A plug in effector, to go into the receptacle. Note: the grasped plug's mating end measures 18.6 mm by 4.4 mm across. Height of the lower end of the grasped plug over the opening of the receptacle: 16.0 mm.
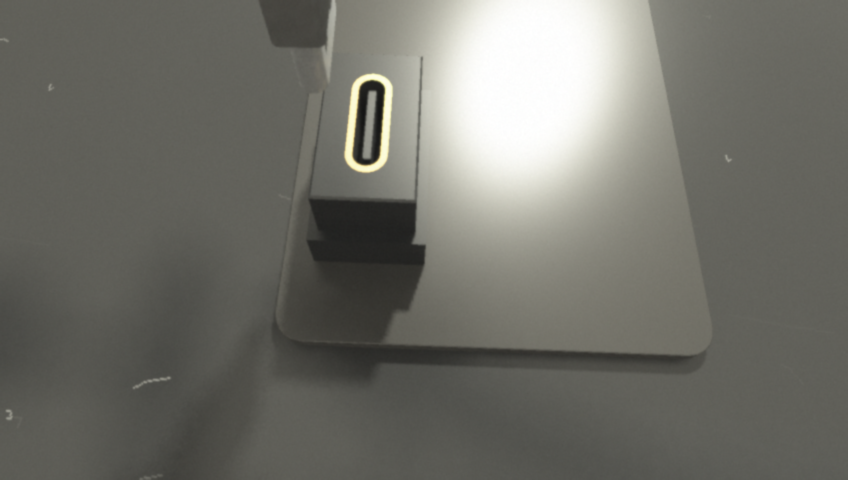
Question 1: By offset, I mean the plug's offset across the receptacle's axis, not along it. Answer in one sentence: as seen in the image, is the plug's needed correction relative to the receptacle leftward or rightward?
Its needed correction is rightward.

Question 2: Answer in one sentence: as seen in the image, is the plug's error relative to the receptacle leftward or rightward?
Its error is leftward.

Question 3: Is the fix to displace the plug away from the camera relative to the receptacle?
No

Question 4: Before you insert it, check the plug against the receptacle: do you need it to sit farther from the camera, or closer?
Closer

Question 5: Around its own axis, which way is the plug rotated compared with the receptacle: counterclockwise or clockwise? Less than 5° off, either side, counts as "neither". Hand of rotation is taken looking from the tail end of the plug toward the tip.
neither

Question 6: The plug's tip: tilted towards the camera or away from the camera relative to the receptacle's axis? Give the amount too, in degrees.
2° away
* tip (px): (318, 46)
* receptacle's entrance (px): (369, 121)
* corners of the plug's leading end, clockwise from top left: (310, 1), (337, 2), (328, 94), (298, 93)
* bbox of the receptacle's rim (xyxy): [351, 79, 385, 165]
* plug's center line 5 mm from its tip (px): (313, 21)
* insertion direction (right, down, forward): [-0.03, 0.44, 0.90]
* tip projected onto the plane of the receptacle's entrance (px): (331, 112)
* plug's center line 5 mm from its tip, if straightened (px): (314, 20)
